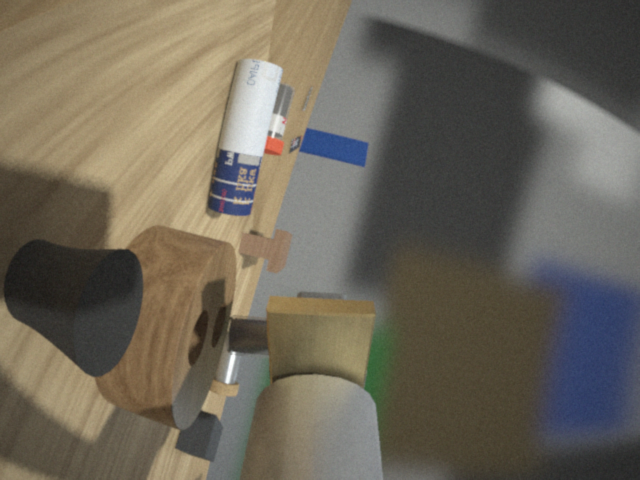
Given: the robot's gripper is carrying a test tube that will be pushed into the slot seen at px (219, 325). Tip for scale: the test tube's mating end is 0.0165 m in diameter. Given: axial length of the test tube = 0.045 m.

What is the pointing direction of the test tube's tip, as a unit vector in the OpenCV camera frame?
[-1.00, -0.05, 0.01]

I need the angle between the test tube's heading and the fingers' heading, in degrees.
90.0 degrees

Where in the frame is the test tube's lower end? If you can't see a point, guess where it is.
(230, 334)

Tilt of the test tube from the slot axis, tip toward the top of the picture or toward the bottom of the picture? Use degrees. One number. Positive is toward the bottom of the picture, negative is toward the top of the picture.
9.4

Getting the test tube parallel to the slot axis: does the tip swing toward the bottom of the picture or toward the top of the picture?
up

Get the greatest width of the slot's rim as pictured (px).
47 px

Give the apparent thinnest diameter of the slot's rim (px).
9 px

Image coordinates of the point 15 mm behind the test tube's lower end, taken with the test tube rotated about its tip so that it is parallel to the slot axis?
(265, 343)

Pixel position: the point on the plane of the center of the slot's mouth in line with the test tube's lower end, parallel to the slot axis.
(223, 332)

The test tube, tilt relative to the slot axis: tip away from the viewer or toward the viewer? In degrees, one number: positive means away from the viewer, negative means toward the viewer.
5.3

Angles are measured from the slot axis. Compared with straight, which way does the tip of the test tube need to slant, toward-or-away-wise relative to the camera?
Toward the camera

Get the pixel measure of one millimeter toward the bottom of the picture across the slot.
2.6

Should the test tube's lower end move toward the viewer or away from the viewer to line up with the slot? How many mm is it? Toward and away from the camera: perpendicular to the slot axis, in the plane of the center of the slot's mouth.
toward, 12 mm

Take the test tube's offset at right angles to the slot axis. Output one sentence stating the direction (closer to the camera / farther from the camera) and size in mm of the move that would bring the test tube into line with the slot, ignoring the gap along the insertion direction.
Move it 12 mm closer to the camera.

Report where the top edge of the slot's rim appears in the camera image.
(225, 302)

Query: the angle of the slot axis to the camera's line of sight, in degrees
78.7 degrees
